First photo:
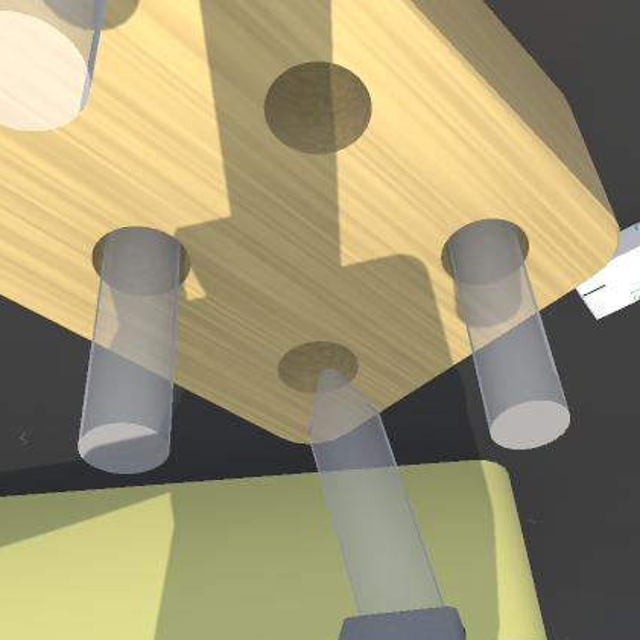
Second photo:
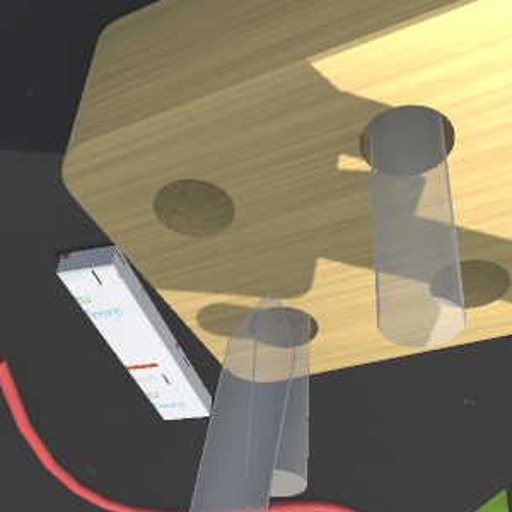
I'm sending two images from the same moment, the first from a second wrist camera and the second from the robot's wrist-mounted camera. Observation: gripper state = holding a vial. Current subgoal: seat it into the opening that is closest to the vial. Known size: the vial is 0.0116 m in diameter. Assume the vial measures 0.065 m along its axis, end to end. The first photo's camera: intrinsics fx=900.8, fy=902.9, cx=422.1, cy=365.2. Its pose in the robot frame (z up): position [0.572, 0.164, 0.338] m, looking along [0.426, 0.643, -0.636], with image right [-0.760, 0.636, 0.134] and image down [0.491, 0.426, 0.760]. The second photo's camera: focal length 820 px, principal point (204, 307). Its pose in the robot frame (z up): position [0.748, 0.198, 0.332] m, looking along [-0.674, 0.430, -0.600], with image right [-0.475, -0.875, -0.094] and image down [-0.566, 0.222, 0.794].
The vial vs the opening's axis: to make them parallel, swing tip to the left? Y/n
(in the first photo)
no
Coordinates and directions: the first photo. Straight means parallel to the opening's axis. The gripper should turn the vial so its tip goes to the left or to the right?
So the tip goes to the right.
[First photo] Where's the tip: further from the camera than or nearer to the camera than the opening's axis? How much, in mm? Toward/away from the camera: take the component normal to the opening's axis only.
nearer, 16.0 mm
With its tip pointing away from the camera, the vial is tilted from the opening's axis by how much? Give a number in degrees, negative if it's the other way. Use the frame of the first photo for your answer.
-5
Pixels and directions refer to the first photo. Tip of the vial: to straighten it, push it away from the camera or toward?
Away
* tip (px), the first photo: (327, 373)
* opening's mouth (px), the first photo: (318, 368)
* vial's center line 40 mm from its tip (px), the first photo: (399, 601)
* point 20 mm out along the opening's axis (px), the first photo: (325, 456)
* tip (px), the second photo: (272, 297)
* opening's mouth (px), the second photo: (194, 209)
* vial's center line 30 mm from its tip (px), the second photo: (238, 459)
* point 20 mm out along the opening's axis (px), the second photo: (181, 295)
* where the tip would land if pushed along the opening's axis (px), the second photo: (275, 234)
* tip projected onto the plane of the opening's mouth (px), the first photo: (322, 308)
